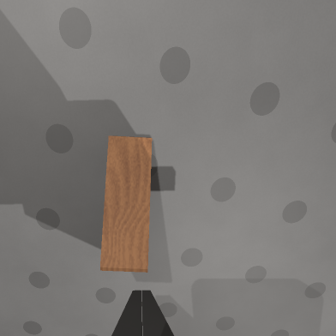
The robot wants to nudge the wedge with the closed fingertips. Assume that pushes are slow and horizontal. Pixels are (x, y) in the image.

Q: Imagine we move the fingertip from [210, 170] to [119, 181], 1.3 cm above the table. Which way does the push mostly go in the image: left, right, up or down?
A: left

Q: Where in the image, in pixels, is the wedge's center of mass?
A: [127, 211]

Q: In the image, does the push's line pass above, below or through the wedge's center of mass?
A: Above it

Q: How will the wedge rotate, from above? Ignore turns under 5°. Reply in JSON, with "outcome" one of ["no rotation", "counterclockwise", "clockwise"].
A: {"outcome": "counterclockwise"}
